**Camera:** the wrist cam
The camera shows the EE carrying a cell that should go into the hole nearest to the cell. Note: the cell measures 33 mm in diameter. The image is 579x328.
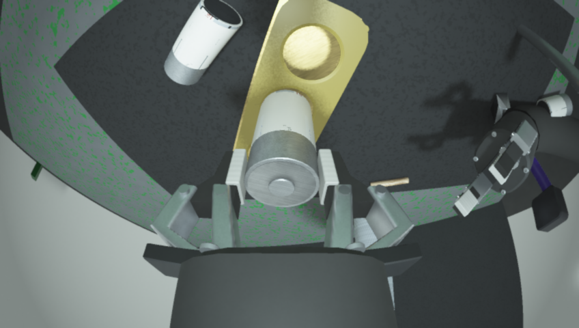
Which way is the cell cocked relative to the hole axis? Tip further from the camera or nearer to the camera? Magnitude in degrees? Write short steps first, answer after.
If it were straight, the cell would be seen about 29° from end-on
It's seen about 31° from end-on
Its tail end leans 31 - 29 = 2° further from the camera, so its tip points nearer to the camera
Answer: nearer, 2°
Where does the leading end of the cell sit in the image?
[285, 112]
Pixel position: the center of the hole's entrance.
[287, 112]
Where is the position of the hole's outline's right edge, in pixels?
[313, 111]
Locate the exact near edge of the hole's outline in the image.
[286, 88]
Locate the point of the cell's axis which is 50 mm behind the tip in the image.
[282, 168]
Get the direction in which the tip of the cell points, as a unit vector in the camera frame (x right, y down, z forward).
[0.01, -0.71, 0.71]
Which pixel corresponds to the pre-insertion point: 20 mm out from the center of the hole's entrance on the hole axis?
[288, 128]
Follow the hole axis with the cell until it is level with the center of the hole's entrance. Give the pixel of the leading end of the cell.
[285, 111]
